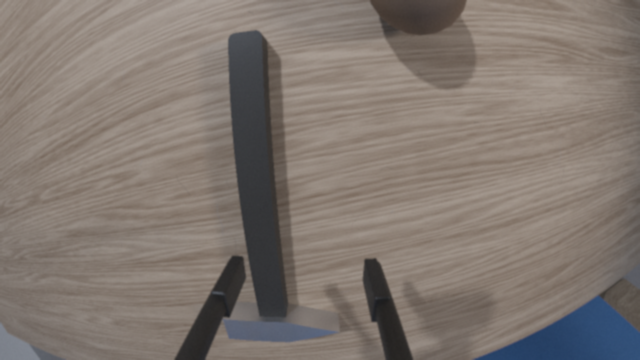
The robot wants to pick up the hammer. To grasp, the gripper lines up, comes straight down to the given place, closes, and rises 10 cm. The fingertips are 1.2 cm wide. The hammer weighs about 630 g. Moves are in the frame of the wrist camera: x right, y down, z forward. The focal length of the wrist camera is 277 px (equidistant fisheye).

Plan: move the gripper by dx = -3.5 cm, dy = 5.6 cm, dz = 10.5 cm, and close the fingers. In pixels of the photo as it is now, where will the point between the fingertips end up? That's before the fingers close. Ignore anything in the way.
(273, 289)

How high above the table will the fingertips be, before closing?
0.9 cm

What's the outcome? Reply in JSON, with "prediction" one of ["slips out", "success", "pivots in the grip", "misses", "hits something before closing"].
{"prediction": "success"}

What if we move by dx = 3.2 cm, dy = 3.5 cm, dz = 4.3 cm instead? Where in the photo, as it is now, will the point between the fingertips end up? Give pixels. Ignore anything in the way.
(354, 297)

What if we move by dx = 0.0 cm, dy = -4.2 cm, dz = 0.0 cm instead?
(302, 188)

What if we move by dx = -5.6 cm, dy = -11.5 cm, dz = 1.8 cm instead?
(216, 70)

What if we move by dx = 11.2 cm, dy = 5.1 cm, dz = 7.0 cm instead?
(440, 293)
